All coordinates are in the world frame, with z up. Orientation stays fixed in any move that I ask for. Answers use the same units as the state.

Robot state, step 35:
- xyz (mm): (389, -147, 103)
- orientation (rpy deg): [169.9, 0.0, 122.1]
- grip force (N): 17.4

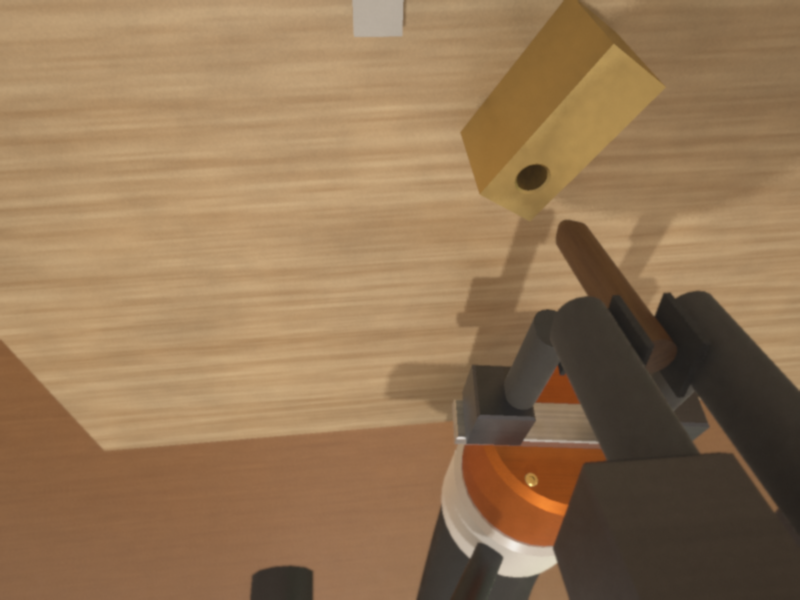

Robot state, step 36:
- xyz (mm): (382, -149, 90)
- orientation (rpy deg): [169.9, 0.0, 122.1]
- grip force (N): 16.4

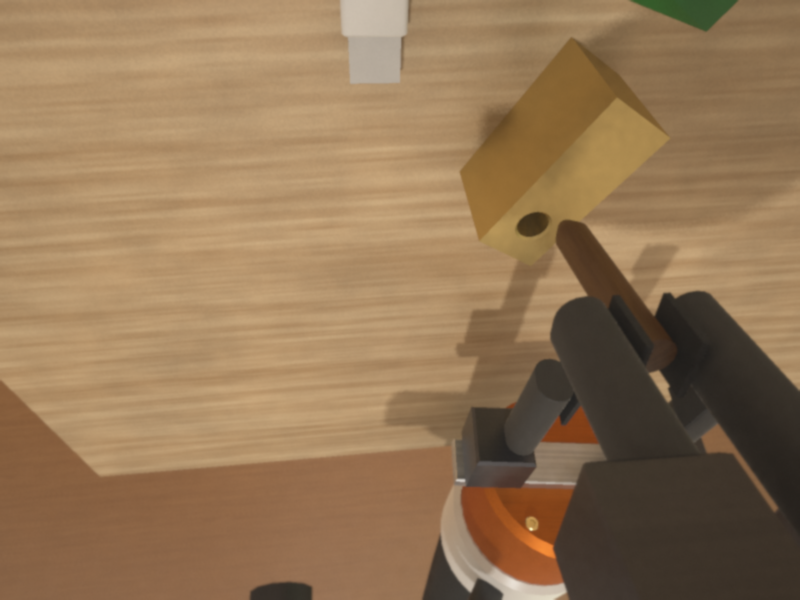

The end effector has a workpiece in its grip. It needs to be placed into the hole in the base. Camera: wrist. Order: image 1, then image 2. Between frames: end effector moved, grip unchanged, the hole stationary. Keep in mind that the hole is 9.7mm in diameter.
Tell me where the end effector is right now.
(382, -149, 90)
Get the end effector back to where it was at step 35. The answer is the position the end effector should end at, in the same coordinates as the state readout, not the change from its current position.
(389, -147, 103)
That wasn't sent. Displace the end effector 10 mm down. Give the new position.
(382, -149, 80)
